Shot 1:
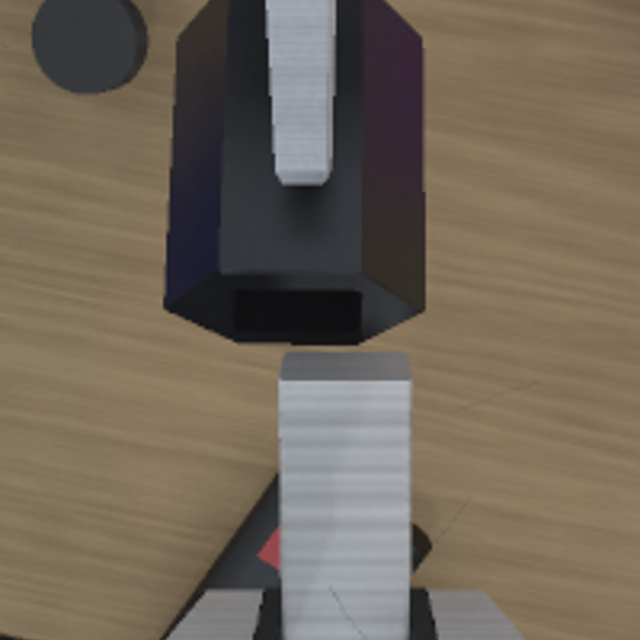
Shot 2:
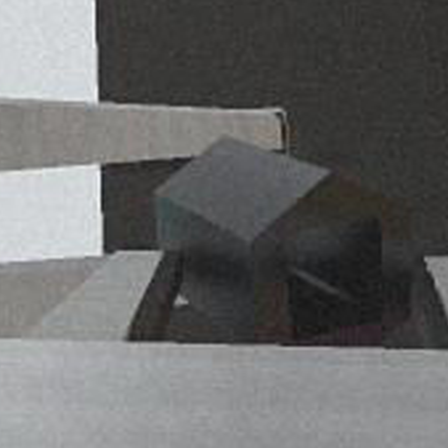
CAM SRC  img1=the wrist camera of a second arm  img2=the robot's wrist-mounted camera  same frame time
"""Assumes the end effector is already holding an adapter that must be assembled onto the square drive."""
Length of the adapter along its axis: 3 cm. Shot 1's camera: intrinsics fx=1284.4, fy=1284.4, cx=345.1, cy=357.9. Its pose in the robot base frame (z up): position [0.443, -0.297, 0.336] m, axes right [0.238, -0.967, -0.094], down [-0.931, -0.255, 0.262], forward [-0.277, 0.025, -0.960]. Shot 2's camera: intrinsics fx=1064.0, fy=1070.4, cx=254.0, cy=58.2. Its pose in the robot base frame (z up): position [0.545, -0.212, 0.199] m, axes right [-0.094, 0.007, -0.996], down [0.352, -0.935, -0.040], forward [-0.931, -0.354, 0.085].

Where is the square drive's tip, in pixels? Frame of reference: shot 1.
[345, 365]
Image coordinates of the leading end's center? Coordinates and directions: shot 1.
[294, 312]
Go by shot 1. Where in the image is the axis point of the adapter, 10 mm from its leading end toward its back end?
[296, 217]
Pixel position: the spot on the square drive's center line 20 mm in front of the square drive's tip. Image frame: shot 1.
[345, 161]
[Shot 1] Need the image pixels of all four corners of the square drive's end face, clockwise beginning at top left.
[284, 352], [406, 352], [413, 380], [277, 380]
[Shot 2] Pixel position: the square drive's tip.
[235, 245]
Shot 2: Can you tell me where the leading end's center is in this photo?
[228, 222]
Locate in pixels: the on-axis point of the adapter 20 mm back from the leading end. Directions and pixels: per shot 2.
[295, 256]
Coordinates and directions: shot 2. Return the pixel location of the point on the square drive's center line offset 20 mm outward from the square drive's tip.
[226, 289]
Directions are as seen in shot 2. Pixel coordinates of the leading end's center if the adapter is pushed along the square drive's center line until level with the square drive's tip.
[230, 212]
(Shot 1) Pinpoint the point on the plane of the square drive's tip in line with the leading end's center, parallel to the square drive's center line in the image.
[295, 366]
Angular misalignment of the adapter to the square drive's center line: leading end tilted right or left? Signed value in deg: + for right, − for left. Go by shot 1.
-1
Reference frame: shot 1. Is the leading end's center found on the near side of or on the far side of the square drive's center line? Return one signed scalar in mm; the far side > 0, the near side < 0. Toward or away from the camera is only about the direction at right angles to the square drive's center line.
-0.2
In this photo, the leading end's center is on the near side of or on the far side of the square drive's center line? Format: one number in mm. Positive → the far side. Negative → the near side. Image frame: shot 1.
-0.2
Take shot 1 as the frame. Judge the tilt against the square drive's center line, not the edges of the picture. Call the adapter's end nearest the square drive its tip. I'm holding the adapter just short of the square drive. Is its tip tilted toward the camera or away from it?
Toward the camera.
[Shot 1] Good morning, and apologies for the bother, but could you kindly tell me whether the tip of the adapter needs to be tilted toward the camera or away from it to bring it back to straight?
Away
